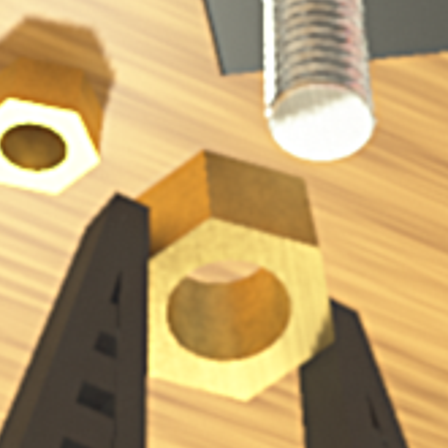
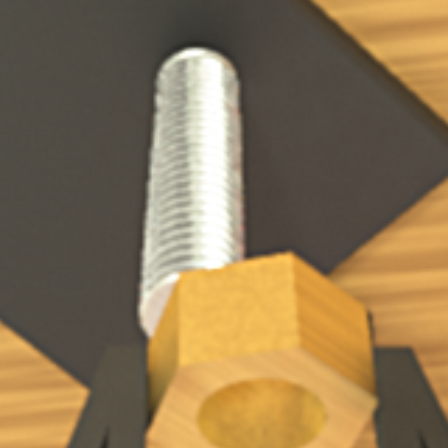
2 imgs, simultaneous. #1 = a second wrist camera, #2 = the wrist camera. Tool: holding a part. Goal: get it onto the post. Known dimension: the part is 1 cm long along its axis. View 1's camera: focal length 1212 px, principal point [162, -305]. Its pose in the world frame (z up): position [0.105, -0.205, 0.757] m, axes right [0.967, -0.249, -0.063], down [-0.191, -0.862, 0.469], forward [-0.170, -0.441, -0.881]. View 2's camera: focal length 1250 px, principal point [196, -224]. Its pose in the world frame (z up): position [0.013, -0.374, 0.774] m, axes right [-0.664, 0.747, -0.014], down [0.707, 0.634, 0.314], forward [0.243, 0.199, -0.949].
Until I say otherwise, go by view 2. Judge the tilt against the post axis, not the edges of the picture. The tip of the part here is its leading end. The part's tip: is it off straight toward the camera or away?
Toward, by 12.1°.
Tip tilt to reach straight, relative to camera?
12.1° away from the camera.
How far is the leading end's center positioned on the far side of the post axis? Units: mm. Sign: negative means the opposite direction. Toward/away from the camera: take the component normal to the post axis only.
-9.5
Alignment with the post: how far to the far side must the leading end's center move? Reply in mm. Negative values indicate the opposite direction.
9.5
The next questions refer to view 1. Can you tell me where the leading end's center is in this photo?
[219, 235]
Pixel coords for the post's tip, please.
[321, 124]
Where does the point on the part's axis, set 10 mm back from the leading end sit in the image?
[228, 310]
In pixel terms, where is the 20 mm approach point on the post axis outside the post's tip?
[332, 287]
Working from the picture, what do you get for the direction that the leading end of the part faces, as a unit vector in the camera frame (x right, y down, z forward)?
[-0.04, -0.30, 0.95]
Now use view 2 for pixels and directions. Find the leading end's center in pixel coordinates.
[256, 322]
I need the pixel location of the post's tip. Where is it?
[192, 316]
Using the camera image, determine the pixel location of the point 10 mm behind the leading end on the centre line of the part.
[261, 416]
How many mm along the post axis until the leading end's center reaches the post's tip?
11.5 mm
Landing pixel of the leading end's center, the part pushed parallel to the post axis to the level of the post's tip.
[252, 245]
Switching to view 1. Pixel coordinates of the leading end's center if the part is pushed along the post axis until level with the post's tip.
[222, 147]
